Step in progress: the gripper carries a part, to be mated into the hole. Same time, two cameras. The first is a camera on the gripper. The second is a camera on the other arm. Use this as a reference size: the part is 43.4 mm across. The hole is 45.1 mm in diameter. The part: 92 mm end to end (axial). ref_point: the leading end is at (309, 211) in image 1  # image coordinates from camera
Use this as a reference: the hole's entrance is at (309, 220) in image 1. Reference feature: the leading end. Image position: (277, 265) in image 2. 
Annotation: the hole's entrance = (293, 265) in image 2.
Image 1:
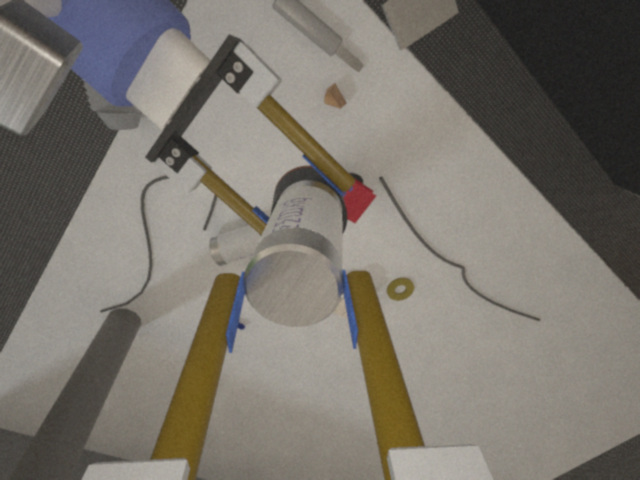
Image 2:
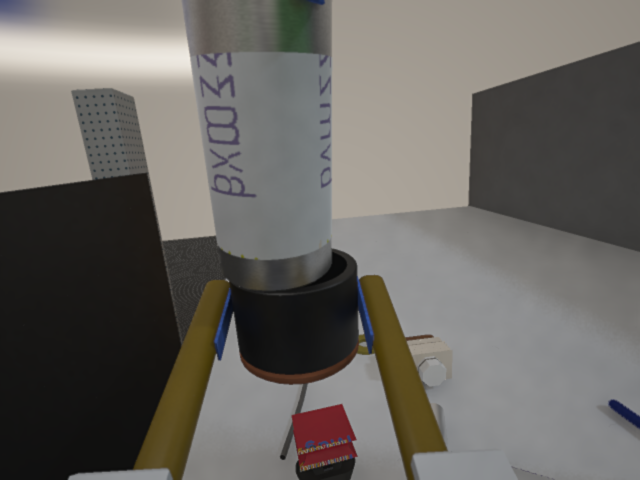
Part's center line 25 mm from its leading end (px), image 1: (306, 226)
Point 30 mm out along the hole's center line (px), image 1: (310, 242)
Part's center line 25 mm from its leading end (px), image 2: (273, 205)
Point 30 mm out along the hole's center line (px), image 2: (287, 194)
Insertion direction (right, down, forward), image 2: [0.05, 0.95, 0.30]
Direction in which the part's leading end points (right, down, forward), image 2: [0.01, 0.91, 0.41]
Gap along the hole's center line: 3 mm
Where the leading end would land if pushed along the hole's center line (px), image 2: (278, 271)
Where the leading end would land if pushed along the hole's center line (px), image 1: (309, 209)
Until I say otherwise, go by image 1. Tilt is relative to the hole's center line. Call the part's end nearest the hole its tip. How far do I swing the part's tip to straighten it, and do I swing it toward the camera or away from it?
3.5°, toward the camera
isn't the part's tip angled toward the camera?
no
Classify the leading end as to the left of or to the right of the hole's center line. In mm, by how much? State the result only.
1 mm right
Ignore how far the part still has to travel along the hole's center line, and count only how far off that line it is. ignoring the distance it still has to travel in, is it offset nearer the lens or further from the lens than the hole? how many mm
nearer the lens, 8 mm
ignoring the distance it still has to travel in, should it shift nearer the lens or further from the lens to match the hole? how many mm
further from the lens, 8 mm
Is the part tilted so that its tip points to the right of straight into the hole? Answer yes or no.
yes
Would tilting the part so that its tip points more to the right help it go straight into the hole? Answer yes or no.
no
